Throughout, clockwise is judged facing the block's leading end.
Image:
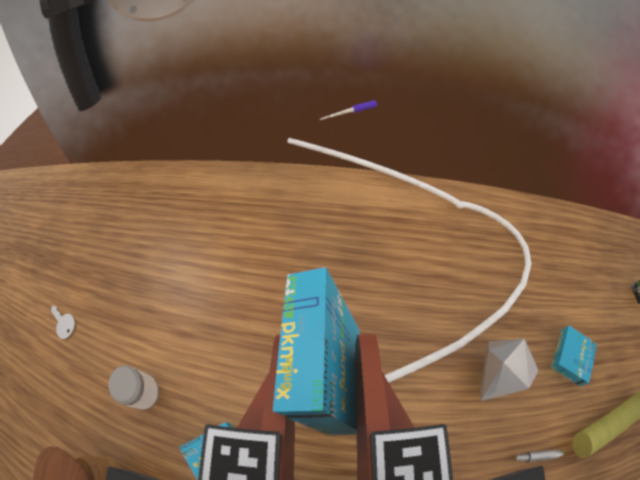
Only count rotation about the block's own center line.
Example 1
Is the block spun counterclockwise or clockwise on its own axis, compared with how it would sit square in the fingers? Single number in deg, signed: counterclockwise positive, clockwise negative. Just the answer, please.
-19
